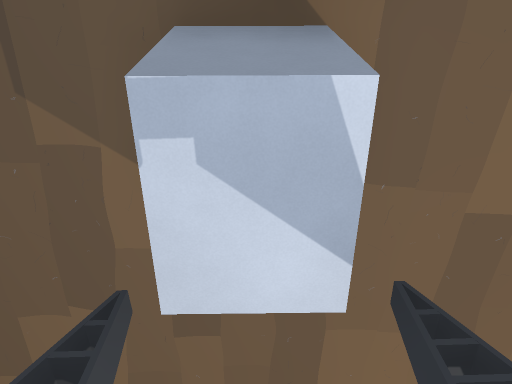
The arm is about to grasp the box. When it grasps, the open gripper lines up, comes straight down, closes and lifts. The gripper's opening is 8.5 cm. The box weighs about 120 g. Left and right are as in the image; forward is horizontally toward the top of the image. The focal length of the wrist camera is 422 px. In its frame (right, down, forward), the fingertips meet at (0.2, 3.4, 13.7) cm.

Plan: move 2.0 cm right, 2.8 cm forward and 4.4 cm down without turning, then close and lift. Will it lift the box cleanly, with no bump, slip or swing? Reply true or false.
false
